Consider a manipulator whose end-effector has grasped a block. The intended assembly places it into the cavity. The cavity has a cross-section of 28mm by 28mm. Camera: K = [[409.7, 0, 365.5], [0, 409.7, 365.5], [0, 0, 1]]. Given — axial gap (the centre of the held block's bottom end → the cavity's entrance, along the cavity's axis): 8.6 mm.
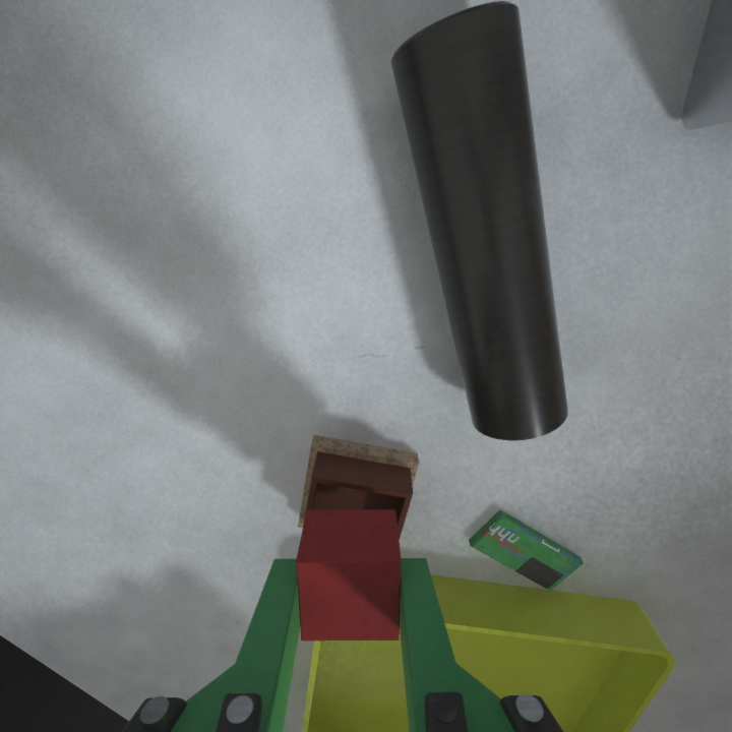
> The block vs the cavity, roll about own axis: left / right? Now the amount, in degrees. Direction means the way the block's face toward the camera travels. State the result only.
Left, 11°
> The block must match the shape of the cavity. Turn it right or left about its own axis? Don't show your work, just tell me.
Right
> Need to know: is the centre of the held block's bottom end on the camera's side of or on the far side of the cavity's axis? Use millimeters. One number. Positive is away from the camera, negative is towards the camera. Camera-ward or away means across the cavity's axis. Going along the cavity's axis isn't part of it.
+0.2
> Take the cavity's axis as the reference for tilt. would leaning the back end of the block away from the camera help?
yes
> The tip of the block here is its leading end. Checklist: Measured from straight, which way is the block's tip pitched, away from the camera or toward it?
The tip is pitched 6° away from the camera.
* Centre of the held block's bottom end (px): (351, 545)
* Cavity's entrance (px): (353, 524)
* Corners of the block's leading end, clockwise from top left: (306, 509), (395, 508), (393, 579), (310, 580)
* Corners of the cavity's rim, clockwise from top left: (316, 482), (405, 497), (386, 562), (305, 548)
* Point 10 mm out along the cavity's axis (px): (351, 548)
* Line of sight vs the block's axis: 41°
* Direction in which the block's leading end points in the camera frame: [0.00, -0.29, 0.96]
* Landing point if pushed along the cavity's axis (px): (353, 524)
